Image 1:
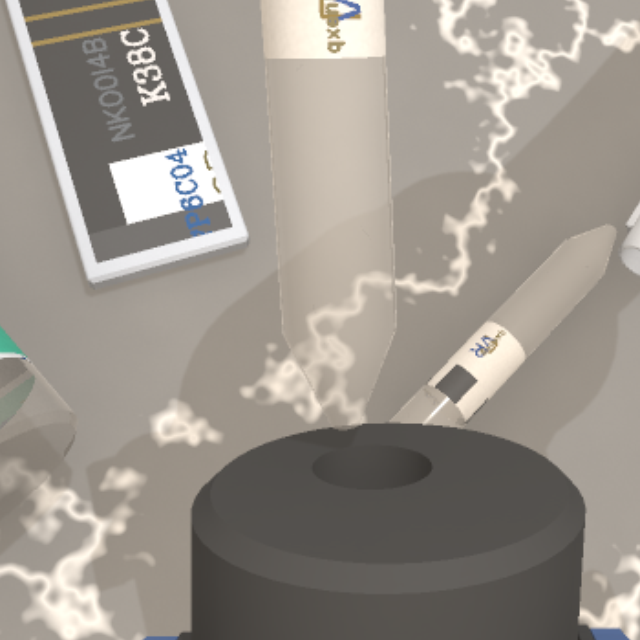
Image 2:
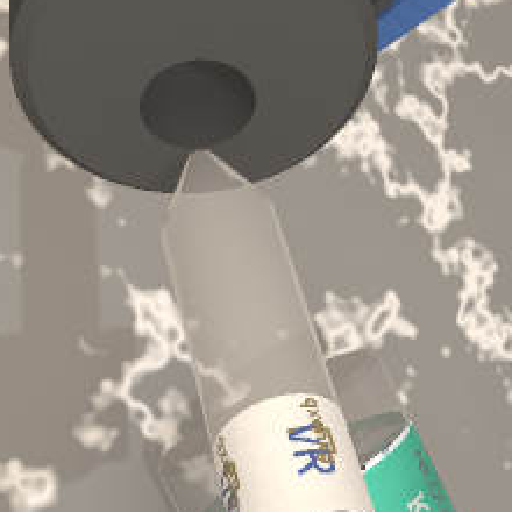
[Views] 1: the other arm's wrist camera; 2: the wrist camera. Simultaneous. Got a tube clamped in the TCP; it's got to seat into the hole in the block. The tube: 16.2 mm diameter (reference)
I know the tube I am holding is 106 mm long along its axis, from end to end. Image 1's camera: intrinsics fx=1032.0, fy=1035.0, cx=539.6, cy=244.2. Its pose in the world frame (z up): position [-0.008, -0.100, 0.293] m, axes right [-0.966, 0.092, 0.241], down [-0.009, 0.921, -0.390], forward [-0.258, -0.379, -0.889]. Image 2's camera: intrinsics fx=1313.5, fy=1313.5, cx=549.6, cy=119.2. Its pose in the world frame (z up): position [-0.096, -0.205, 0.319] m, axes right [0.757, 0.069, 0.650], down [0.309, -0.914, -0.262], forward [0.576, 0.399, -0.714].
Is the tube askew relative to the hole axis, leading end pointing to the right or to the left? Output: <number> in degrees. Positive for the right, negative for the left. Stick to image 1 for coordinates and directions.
+4.0
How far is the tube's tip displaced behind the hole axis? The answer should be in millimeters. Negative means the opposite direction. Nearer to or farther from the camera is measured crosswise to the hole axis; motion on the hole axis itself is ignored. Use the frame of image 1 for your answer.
+6.3
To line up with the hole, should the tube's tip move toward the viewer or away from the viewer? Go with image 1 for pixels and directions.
toward
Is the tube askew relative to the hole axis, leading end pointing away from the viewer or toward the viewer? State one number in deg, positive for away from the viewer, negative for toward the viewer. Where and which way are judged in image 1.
+2.3
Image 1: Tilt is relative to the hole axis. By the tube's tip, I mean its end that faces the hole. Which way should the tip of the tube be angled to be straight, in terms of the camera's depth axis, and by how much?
Toward the camera, 2.3°
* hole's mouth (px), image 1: (372, 466)
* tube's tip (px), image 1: (345, 424)
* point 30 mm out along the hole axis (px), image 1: (378, 258)
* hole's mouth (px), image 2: (198, 104)
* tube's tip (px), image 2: (200, 159)
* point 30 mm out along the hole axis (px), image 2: (220, 244)
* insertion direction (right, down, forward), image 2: [-0.29, -0.63, 0.72]
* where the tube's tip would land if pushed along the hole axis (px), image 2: (198, 142)
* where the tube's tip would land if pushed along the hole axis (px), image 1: (344, 450)
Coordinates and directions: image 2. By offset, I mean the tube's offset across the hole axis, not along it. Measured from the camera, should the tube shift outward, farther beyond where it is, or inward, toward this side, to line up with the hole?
Inward
